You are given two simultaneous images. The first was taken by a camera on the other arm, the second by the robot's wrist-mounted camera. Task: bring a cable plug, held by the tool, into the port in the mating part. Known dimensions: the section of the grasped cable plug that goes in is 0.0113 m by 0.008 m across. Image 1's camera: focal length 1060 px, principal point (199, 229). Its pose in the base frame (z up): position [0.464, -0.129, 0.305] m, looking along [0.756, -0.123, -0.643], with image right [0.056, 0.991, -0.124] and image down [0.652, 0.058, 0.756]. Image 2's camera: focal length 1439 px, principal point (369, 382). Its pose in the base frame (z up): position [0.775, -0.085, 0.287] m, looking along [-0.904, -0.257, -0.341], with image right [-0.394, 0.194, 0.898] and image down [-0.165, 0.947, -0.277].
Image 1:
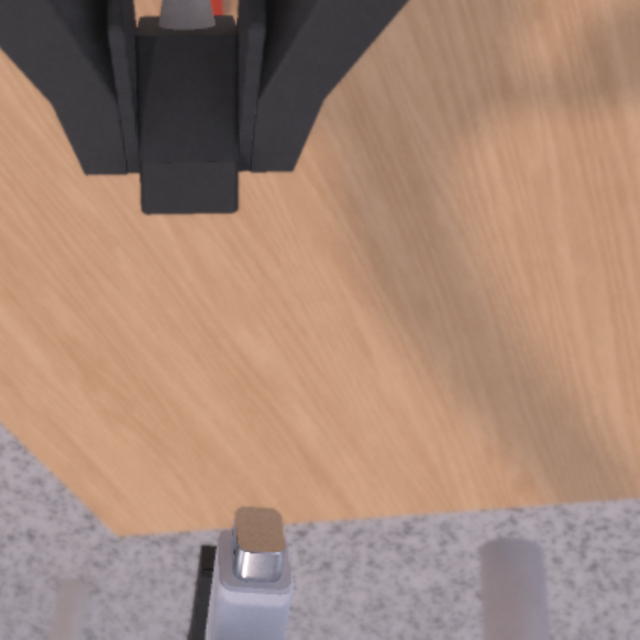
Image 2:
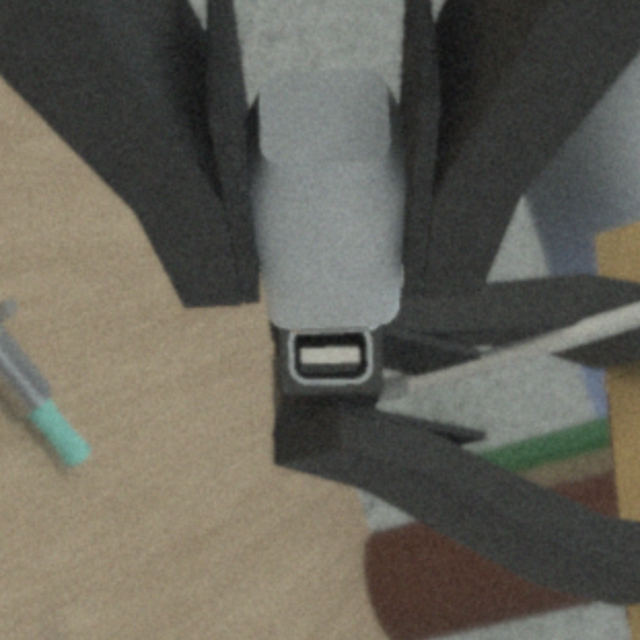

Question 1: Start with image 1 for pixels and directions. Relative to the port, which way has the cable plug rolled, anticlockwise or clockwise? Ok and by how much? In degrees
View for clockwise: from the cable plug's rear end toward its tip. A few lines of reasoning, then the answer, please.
Across its tip, its midline runs from (235, 527) to (284, 530)
Matched to the port, that would run from (235, 527) to (284, 530)
So it's rolled about 0°
Final answer: 0°
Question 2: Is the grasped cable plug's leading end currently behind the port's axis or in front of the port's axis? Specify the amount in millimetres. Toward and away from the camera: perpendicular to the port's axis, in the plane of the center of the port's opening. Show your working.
Image 1: tip at (259, 528), port at (189, 196)
Image 2: tip at (332, 302), port at (330, 354)
Let g be the gap along the axis, d the offset away from image 1's camera, and s the offset to the right in image 1
s ≈ 10.4 mm
In image 1 it looks 54.8 mm out along the axis: 0.95 g - 0.31 d + 0.01 s = 54.8
In image 2 it looks -1.4 mm across the axis (right is positive): -0.95 d + 0.32 s = -1.4
Solving: g = 59.2 mm, d = 5.0 mm
Final answer: 5.0 mm behind
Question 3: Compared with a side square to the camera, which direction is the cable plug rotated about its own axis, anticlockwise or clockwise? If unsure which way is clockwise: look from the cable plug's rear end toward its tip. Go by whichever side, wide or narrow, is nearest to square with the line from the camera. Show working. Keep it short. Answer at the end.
Across its tip, its midline runs from (235, 527) to (284, 530)
Square to the camera, that would run from (235, 524) to (284, 533)
So it's rolled about 9° clockwise
Final answer: Clockwise
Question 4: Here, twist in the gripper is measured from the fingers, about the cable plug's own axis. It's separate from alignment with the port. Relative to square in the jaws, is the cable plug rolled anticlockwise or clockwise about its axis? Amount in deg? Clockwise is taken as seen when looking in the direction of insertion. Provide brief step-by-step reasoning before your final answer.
Across its tip, its midline runs from (235, 527) to (284, 530)
Square in the fingers, that would run from (235, 527) to (284, 530)
So it's rolled about 0°
Final answer: 0°
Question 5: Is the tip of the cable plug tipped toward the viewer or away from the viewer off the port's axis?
Toward
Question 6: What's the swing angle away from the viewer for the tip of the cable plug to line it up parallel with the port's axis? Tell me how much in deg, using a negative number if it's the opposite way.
5
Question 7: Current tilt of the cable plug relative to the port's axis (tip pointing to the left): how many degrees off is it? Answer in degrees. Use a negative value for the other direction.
-6
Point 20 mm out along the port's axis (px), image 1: (191, 325)
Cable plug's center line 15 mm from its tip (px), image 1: (249, 597)
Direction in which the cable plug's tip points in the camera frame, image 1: [0.09, -0.90, -0.42]
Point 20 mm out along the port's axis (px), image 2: (341, 315)
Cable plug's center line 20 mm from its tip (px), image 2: (329, 222)
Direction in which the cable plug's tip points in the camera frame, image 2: [-0.01, 0.35, 0.93]
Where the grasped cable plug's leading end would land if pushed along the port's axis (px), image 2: (303, 419)
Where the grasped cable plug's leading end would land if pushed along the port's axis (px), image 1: (262, 185)
